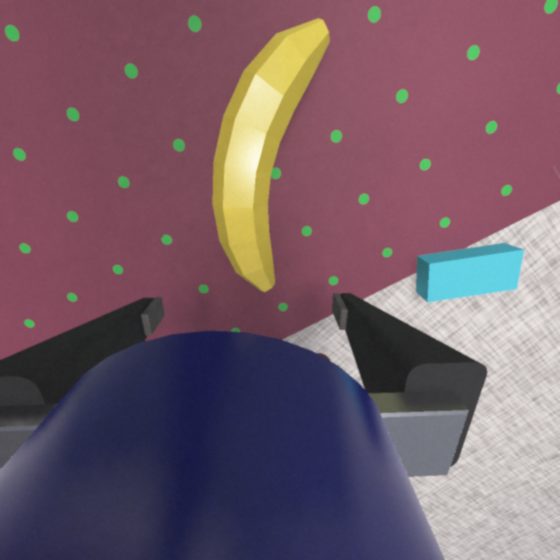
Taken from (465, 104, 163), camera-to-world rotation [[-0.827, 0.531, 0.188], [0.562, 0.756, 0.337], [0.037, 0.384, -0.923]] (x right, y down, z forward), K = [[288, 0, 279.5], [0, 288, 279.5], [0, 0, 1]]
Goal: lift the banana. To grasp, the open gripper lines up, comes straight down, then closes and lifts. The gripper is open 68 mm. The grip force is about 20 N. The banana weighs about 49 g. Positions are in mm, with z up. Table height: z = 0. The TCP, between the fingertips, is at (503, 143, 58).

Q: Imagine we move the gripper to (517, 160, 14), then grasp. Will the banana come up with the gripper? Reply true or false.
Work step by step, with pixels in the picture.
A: Open fingertips: (190, 304) and (309, 301)
Their height above the table: 14 mm
Way in: clear.
Between the pads: nothing. They close 7 mm short of it.
Answer: false

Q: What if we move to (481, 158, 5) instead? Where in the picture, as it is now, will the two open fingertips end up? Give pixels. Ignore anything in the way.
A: (241, 262) and (358, 260)

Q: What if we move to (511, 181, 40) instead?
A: (215, 350) and (347, 346)

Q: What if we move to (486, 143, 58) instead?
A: (196, 283) and (368, 280)

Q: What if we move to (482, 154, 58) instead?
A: (222, 298) and (389, 295)

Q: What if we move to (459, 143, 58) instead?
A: (251, 245) and (430, 242)

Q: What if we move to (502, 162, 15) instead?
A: (213, 293) and (333, 291)

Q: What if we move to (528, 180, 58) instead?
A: (178, 391) and (325, 387)

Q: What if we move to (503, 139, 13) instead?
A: (186, 261) and (311, 258)
